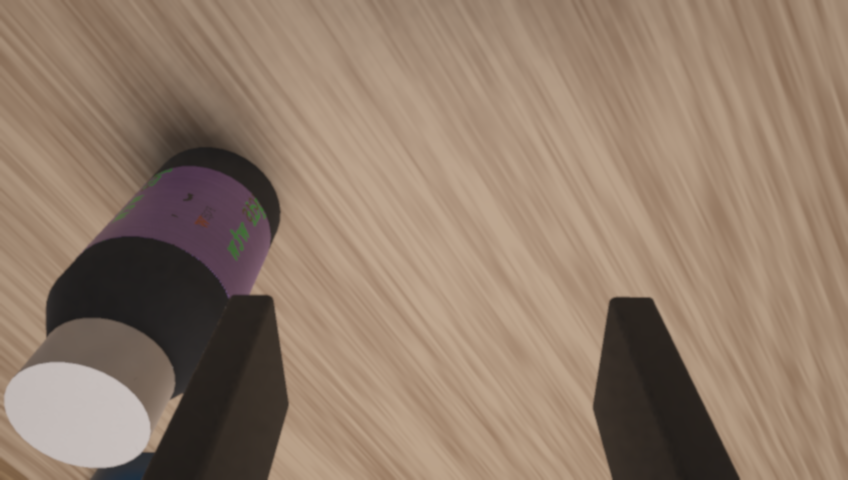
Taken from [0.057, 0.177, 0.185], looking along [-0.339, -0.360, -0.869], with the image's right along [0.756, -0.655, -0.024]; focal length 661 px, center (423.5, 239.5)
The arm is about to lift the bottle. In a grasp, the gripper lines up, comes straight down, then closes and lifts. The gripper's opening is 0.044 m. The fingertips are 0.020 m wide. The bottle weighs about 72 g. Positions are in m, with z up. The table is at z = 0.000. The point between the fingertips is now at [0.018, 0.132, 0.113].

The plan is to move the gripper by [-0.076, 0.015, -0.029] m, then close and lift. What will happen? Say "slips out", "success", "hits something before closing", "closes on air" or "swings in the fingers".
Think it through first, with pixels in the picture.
Open fingertips: [12, 402] and [220, 405]
Their height above the table: 0.084 m
Way in: clear.
The fingers overlap it by 0.008 m from their tips.
Width at the pads: 0.027 m
Once gripped, the pads press on it head-on.
Weight: about 72 g
Center of mass: [170, 277], 0.004 m horizontally from the middle of where it's gripped
The pads can hold that.
Answer: success
